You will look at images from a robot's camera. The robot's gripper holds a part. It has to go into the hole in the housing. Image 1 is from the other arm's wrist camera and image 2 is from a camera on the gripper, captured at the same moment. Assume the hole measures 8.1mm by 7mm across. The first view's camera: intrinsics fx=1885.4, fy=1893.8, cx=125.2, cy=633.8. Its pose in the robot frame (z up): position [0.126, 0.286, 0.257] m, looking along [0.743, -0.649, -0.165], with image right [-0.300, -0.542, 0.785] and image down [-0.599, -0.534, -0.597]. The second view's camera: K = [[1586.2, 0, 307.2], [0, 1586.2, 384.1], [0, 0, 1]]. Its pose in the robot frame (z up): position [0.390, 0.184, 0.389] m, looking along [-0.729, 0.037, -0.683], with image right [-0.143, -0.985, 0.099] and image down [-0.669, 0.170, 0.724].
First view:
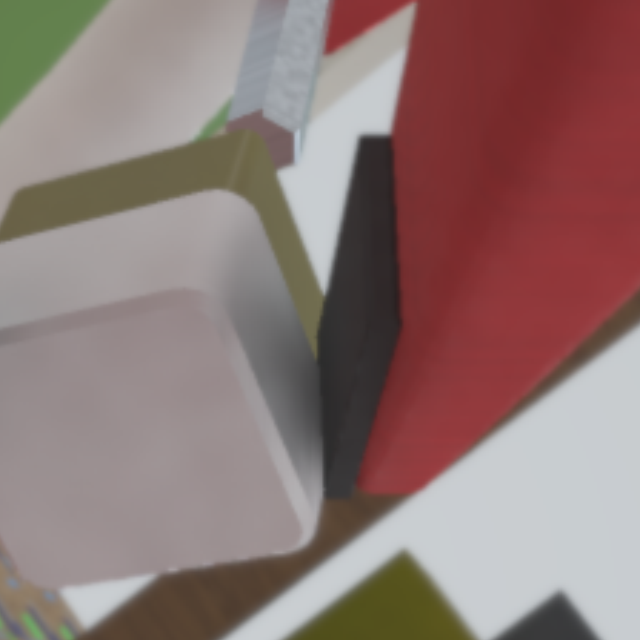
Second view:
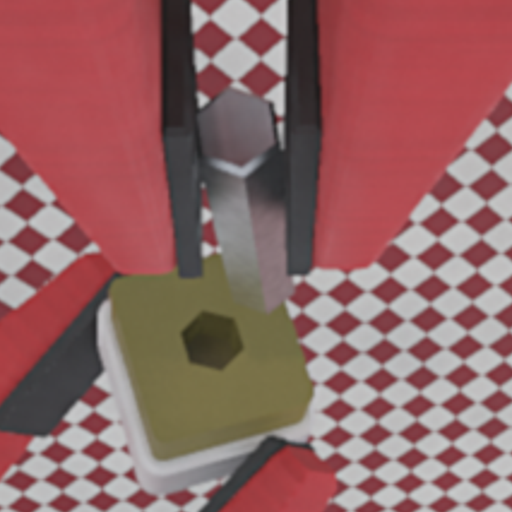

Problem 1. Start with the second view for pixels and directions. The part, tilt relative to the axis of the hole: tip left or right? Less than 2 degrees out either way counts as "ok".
Right
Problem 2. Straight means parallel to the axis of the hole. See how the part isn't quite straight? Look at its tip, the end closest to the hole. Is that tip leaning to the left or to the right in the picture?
Right
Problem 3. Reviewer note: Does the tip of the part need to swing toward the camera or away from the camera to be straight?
The tip needs to swing 6° toward the camera.
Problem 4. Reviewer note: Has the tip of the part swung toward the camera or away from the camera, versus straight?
The tip has swung 6° away from the camera.
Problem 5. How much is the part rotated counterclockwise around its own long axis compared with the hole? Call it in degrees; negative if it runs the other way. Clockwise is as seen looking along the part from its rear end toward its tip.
-9
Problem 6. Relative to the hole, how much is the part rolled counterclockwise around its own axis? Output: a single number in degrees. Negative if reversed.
-9
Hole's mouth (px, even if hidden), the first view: x=176, y=269
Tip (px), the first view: x=262, y=146
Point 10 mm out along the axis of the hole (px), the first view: x=199, y=202
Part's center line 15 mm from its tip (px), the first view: x=286, y=42
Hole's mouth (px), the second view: x=212, y=340
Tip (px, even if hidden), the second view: x=261, y=281
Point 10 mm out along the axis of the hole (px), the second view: x=217, y=314
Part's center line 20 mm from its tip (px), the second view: x=252, y=227
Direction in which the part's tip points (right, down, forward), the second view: [0.01, 0.19, 0.98]
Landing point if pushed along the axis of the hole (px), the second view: x=244, y=347
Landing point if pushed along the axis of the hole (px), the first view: x=213, y=300
